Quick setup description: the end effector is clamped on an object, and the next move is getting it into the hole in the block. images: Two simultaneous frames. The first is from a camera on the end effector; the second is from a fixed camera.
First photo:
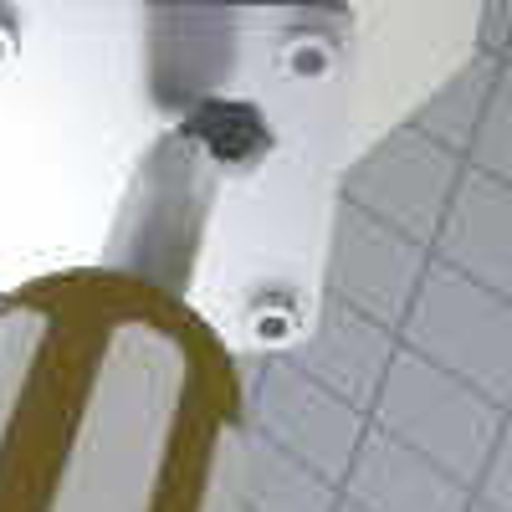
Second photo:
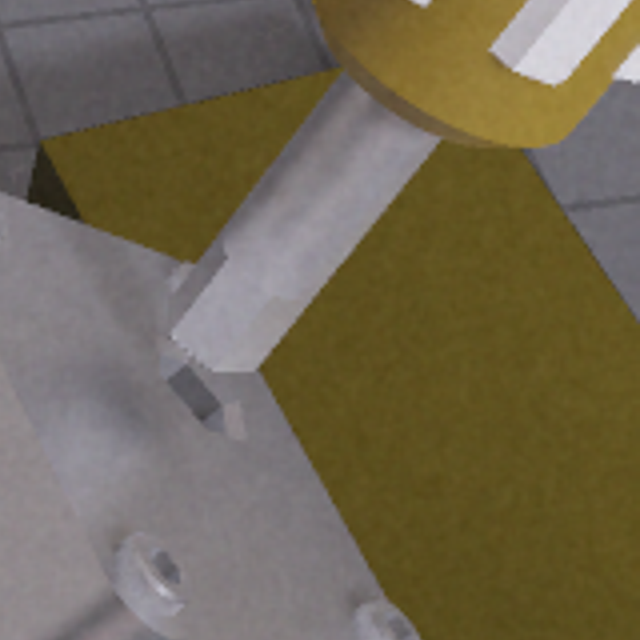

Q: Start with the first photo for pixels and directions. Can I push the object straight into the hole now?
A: Not yet. Tilt the object's rear end 15° right and 8° farther from the camera, pivoting on its tip. Shift the object 5 mm right and 1 mm farther from the camera. Then slide it straight in.

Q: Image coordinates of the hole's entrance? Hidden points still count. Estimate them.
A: (224, 137)

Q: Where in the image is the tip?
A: (179, 164)

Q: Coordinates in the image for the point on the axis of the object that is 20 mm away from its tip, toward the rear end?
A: (141, 277)

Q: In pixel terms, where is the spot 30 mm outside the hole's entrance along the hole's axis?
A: (264, 338)

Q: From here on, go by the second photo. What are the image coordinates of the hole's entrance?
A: (200, 388)

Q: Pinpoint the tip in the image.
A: (207, 341)

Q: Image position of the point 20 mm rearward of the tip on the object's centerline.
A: (336, 175)

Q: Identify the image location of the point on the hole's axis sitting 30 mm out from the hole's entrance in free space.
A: (473, 176)

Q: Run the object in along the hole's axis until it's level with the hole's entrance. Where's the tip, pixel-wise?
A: (164, 374)

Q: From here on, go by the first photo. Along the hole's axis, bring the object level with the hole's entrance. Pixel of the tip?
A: (174, 135)
